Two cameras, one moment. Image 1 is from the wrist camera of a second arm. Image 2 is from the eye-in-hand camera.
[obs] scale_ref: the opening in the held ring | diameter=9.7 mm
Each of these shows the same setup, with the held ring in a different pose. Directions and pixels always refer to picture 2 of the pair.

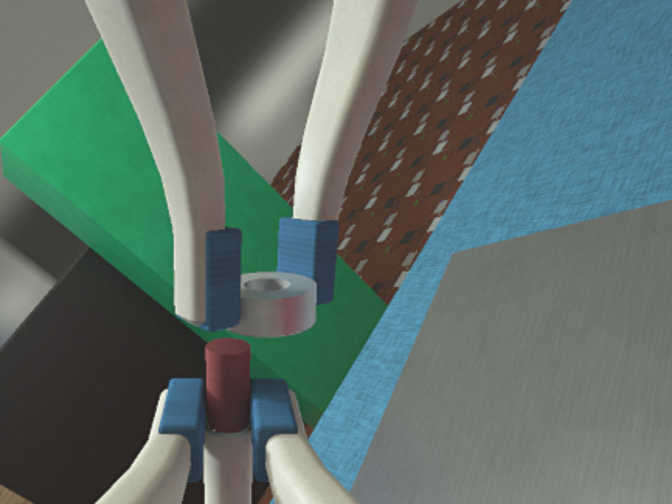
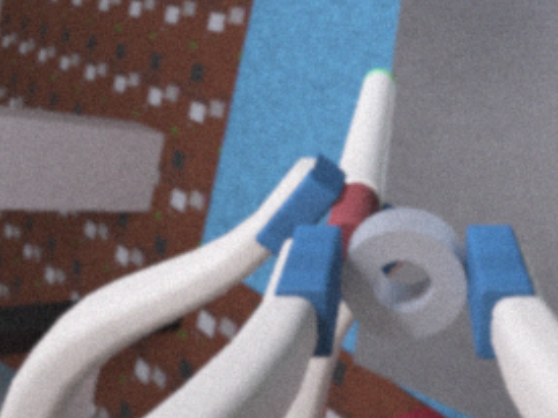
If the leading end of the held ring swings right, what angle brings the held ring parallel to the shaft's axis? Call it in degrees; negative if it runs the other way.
-3
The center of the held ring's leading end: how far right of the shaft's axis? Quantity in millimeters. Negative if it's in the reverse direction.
10.3
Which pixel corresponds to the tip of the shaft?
(347, 246)
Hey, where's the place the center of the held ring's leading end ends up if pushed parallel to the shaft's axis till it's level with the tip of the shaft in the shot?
(406, 249)
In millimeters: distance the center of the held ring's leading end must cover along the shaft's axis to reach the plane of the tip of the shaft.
3.6 mm

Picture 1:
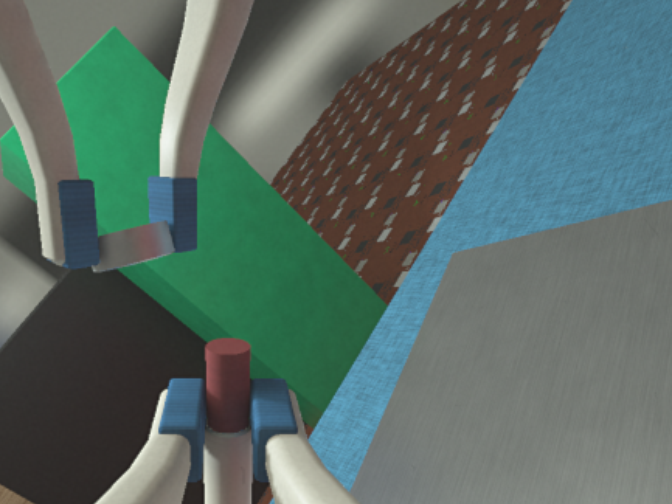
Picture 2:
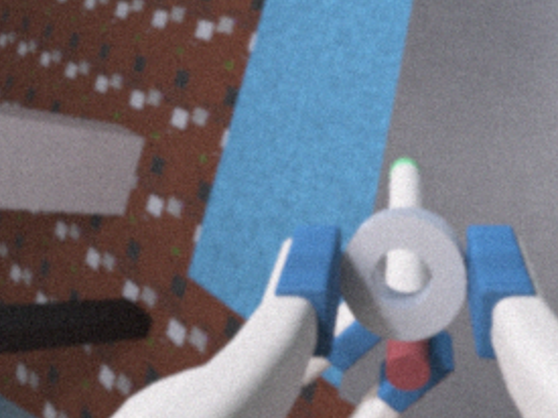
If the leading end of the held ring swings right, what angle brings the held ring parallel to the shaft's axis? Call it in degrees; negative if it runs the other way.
-6
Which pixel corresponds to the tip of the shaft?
(407, 373)
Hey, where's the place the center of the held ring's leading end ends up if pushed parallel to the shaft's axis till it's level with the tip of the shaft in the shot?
(406, 230)
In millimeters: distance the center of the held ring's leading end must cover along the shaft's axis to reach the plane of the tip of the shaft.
12.5 mm

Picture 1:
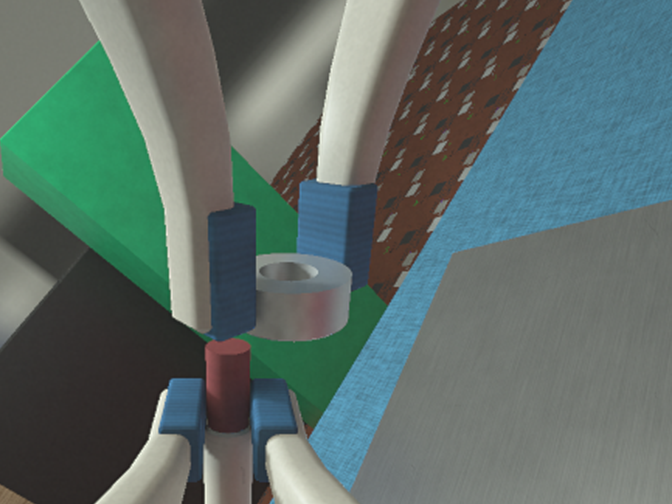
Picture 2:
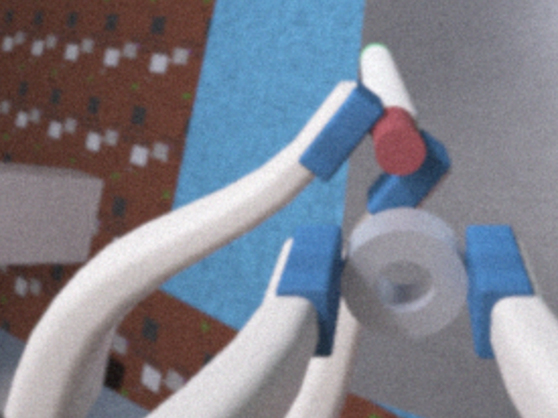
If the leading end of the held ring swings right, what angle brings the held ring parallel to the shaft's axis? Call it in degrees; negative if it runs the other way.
-5
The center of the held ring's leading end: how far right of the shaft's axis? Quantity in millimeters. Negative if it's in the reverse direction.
-3.2
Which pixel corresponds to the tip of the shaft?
(400, 151)
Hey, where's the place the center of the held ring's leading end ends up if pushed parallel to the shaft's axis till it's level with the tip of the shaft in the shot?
(399, 233)
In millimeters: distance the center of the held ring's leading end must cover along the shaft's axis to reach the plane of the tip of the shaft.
10.7 mm

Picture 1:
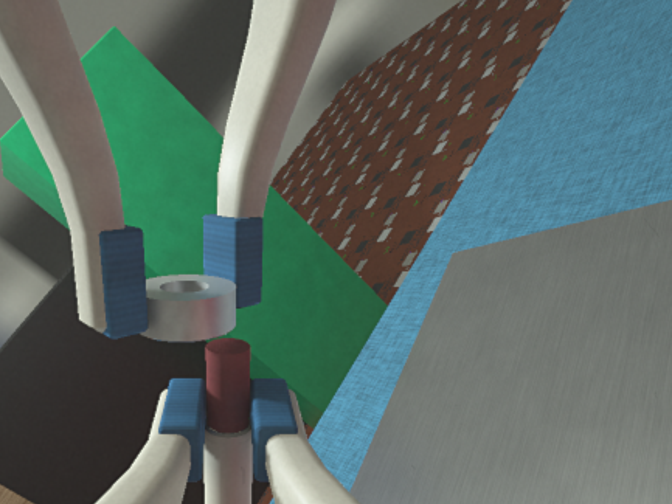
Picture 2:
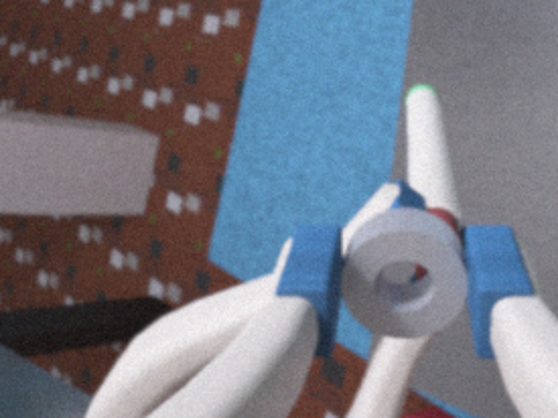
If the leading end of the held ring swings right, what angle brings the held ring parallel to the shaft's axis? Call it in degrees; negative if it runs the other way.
0
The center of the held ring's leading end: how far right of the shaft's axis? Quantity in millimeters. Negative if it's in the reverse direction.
-6.3
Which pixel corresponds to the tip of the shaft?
(440, 272)
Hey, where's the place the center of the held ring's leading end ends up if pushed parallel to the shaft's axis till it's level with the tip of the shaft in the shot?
(404, 246)
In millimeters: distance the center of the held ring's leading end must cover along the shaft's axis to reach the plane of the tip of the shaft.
4.6 mm

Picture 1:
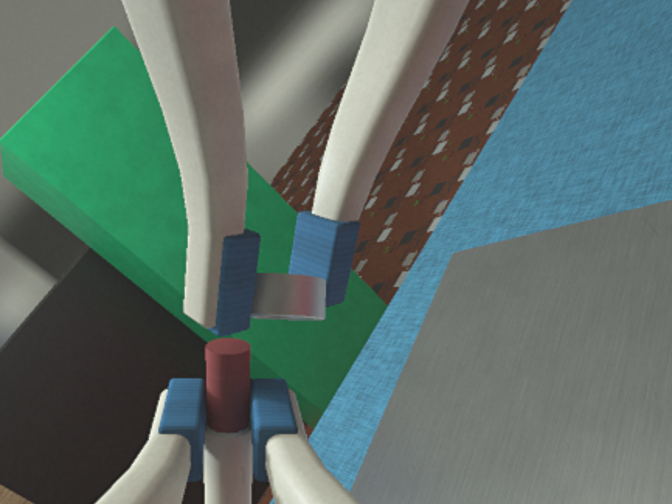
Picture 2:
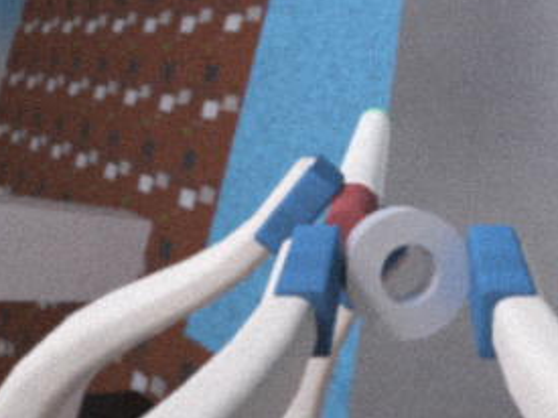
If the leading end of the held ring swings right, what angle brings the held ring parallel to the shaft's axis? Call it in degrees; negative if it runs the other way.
13
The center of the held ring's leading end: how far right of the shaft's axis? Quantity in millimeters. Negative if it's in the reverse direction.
9.5
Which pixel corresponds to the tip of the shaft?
(347, 233)
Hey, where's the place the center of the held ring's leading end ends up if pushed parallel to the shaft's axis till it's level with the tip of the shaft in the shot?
(398, 254)
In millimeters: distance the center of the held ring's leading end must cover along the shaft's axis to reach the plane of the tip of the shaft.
5.2 mm
